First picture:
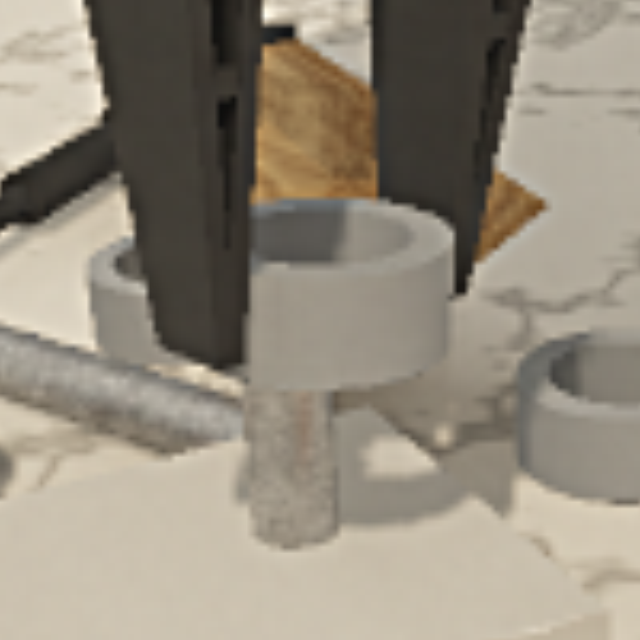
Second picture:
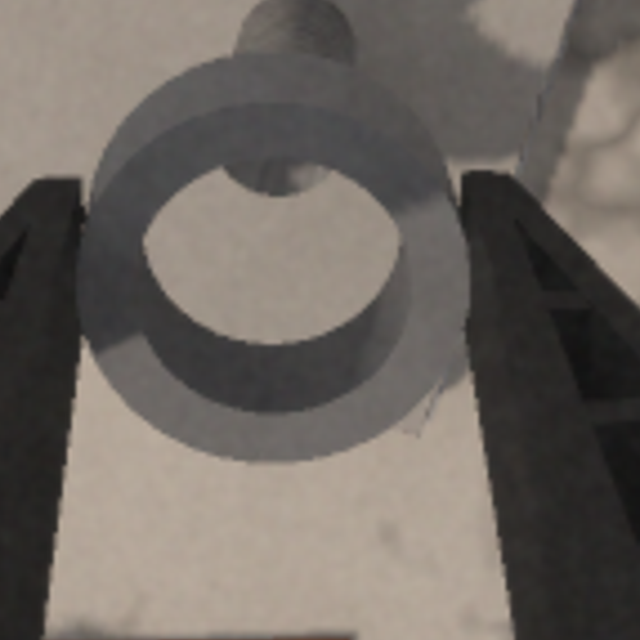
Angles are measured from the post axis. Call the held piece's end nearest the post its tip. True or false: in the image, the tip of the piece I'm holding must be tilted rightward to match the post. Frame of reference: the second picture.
True
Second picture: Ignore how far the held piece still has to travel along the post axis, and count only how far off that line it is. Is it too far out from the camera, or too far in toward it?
Too far out from the camera, 5.5 mm.
